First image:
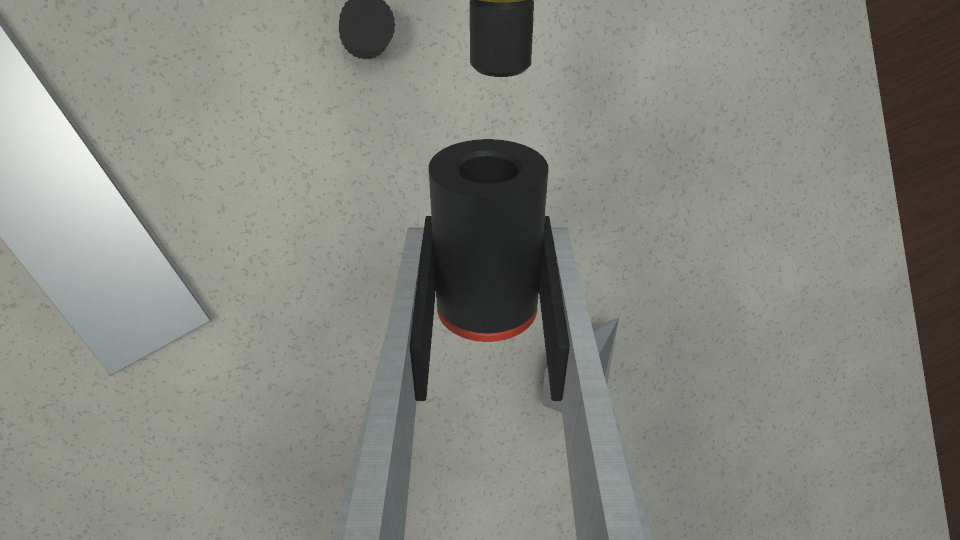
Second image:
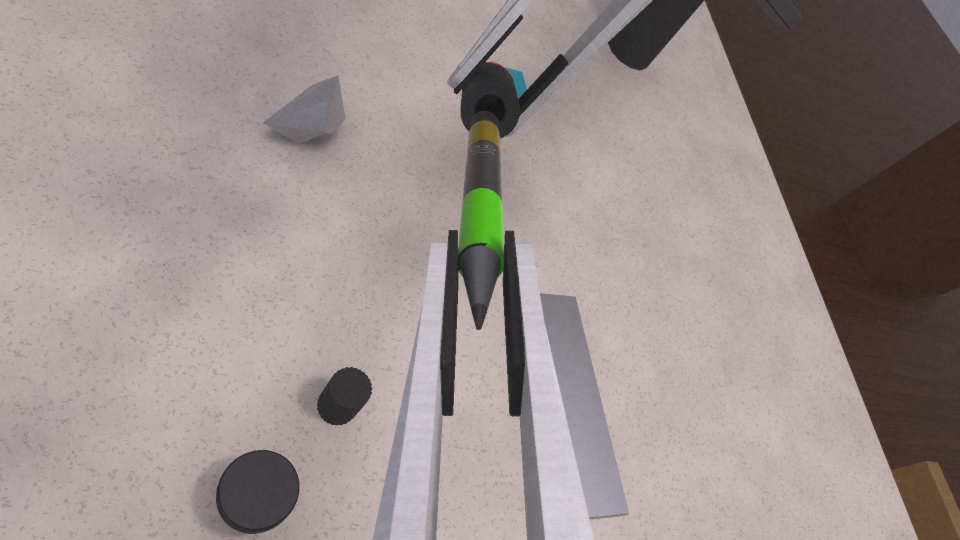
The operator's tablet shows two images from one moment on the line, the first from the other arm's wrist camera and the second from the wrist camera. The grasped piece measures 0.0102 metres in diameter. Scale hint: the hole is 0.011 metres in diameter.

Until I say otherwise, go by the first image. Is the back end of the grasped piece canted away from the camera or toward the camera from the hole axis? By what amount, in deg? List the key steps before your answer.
If it were straight, the grasped piece would be seen about 70° from end-on
It's seen about 72° from end-on
Its back end leans 72 - 70 = 2° away from the camera, so its leading end points toward the camera
Answer: away, 2°

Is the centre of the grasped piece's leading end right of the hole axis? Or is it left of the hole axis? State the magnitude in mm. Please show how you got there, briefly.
Leading end at (500, 68), hole at (488, 166)
Gap along the axis ≈ 17.7 mm
Pushed straight in, it lands at (498, 162)
Its miss has a component of 10.1 px right
Scale that way ≈ 5.38 px/mm
Offset = 10.1 / 5.38 = 1.9 mm
Answer: right, 1.9 mm

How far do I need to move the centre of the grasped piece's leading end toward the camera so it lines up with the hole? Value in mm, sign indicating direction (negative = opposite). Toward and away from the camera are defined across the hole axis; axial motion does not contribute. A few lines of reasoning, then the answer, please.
The first image: leading end at (500, 68), hole at (488, 166)
The second image: leading end at (484, 124), hole at (490, 111)
Let g be the gap along the axis, d the offset away from the first image's camera, and s the offset to the right in the first image
s ≈ 1.9 mm
In the first image it looks 16.2 mm out along the axis: 0.88 g + 0.48 d = 16.2
In the second image it looks -2.3 mm across the axis (right is positive): -0.74 d - 0.67 s = -2.3
Solving: g = 17.7 mm, d = 1.4 mm
Answer: 1.4
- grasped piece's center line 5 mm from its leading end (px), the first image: (501, 38)
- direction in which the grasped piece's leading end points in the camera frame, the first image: [0.00, 0.80, 0.59]
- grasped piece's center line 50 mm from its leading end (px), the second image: (482, 182)
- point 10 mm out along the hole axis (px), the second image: (490, 119)
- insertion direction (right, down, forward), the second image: [0.00, -0.50, 0.87]
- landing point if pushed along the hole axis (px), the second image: (484, 110)
